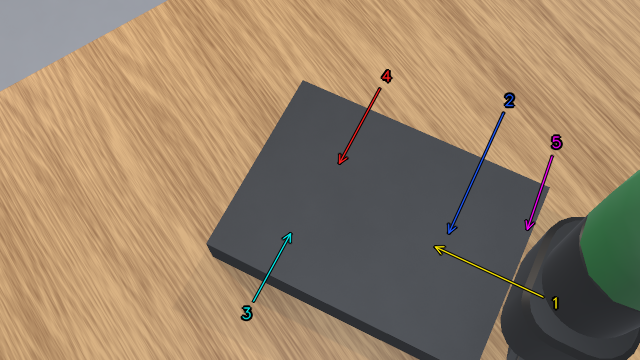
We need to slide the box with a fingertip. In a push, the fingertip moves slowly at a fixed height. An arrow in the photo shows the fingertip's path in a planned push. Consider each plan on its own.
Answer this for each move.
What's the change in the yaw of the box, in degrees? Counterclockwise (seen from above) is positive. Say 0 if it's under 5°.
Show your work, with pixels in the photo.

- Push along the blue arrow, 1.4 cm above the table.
Center of mass: (378, 222)
Path: (503, 112) to (448, 232)
Looking along the push, its line passes 4.6 cm left of the center of mass.
Pushing on the left turns it clockwise.
Answer: -23

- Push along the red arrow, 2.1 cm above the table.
Center of mass: (378, 222)
Path: (379, 88) to (339, 163)
Looking along the push, its line passes 4.3 cm right of the center of mass.
Pushing on the right turns it counterclockwise.
Answer: 17
